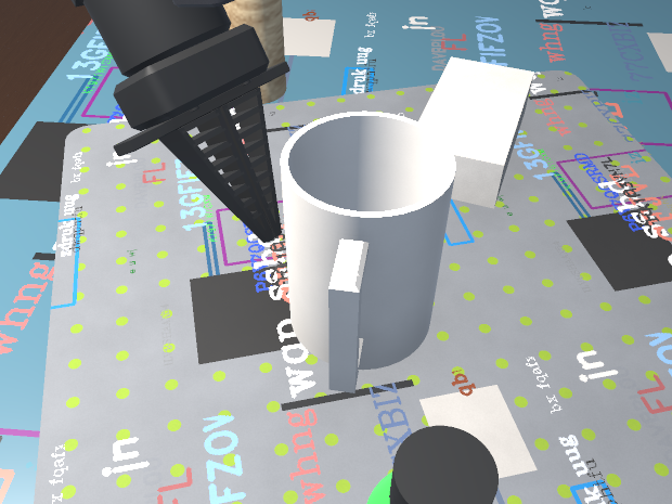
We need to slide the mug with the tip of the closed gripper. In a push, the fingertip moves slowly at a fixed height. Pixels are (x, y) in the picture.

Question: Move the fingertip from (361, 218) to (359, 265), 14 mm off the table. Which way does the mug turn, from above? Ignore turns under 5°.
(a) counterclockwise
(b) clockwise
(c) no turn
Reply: c
